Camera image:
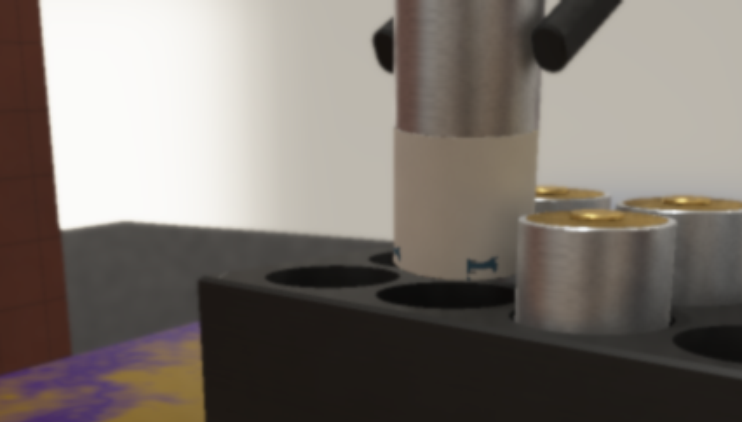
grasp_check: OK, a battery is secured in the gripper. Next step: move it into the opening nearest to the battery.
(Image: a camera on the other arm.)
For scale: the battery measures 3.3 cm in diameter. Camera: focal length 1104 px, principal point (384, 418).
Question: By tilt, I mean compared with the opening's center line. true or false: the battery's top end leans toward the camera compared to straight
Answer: true
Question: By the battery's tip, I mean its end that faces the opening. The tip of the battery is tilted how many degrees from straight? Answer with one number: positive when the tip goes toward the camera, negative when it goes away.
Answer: -7°
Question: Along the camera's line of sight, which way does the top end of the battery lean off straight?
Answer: Toward the camera
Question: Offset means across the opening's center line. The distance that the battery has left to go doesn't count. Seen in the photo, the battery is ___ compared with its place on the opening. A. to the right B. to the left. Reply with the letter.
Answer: A
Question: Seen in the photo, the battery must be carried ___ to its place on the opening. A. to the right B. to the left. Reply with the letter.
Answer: B
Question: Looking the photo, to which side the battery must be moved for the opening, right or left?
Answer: Left
